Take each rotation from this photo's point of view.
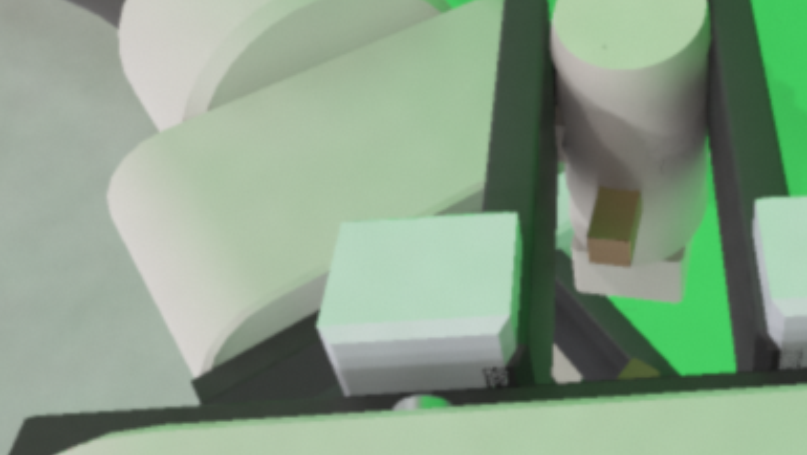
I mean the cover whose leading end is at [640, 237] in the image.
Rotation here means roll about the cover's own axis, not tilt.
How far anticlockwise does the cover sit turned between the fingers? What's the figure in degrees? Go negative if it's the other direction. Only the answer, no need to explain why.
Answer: -12
